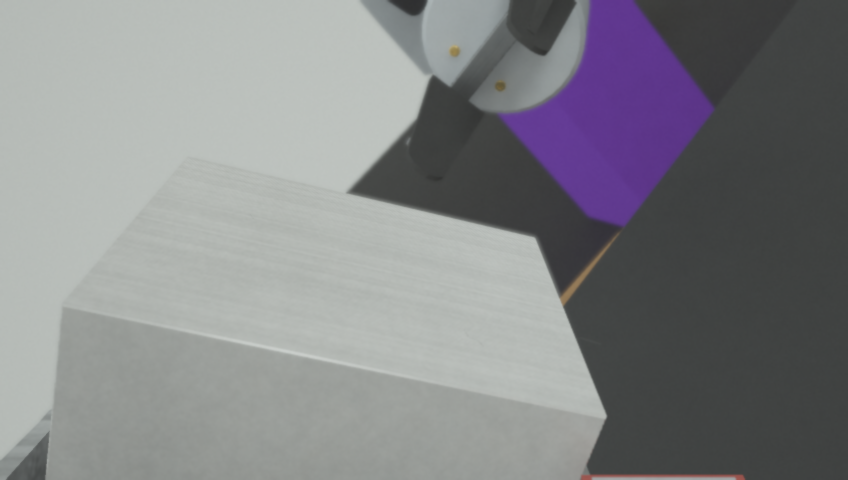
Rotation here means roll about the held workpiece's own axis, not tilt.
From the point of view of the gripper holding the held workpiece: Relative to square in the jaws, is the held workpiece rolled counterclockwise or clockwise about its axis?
Clockwise
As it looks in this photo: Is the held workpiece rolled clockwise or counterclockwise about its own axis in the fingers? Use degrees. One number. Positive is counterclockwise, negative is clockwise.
-14.6
